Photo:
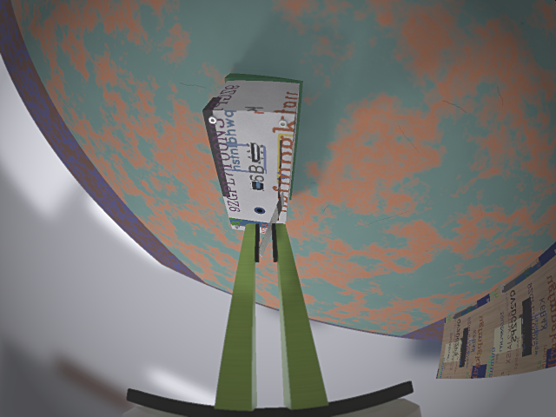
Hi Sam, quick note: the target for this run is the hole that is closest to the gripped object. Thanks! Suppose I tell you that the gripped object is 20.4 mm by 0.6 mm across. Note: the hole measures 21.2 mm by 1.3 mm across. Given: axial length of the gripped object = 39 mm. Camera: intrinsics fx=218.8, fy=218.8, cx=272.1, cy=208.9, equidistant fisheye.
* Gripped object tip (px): (283, 197)
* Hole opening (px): (279, 188)
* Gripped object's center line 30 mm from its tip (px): (265, 241)
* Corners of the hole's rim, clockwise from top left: (278, 177), (280, 177), (279, 198), (277, 198)
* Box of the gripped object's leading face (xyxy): [282, 191, 284, 203]
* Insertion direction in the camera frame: [0.15, -0.80, 0.58]
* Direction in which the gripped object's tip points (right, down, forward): [0.37, -0.88, 0.29]
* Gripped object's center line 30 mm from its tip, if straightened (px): (276, 239)
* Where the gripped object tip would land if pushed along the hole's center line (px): (284, 188)

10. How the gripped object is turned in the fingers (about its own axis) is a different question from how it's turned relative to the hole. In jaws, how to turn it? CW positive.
+7°

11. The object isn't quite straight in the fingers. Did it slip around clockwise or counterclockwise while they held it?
It slipped around counterclockwise, 7 degrees.

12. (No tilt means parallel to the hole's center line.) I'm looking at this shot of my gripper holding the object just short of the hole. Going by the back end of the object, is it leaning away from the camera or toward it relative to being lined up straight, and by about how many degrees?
Away from the camera, 18°

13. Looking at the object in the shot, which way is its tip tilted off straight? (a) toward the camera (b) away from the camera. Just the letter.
a

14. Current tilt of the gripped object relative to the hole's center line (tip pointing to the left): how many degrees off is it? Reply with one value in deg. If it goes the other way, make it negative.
-12
